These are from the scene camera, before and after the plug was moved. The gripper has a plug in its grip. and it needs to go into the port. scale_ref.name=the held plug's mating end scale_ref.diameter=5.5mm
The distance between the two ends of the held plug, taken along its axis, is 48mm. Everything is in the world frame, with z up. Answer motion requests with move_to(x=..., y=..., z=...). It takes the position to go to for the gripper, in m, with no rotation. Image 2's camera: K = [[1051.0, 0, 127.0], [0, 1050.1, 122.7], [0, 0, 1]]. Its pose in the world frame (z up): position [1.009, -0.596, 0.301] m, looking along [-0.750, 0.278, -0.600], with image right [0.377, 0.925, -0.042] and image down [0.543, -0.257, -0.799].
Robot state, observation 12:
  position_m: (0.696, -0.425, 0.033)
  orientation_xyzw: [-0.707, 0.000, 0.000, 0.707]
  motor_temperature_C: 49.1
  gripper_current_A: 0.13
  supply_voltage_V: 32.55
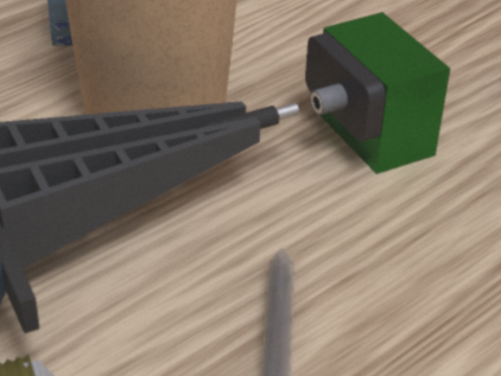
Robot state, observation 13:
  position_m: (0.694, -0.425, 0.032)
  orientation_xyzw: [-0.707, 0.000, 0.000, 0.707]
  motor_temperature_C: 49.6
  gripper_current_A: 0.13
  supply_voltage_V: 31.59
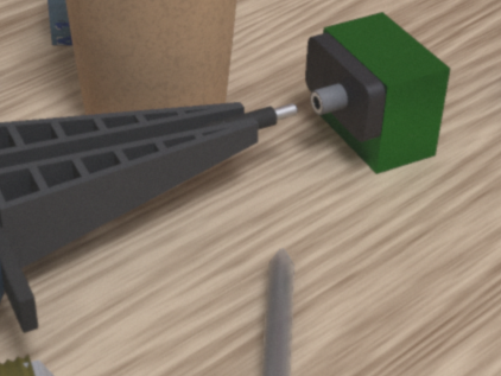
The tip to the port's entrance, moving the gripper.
move_to(x=0.694, y=-0.414, z=0.032)
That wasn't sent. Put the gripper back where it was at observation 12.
move_to(x=0.696, y=-0.425, z=0.033)
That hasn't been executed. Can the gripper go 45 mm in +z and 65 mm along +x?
move_to(x=0.759, y=-0.425, z=0.077)
